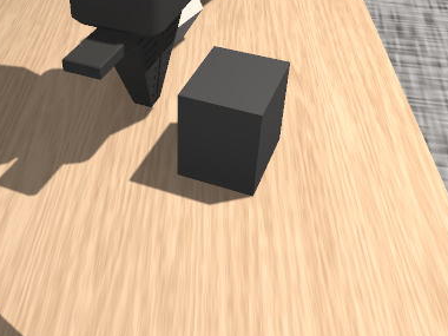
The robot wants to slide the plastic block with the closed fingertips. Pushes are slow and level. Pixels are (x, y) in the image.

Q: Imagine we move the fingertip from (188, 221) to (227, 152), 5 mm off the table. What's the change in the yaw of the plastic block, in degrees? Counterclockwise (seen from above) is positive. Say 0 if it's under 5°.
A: 0
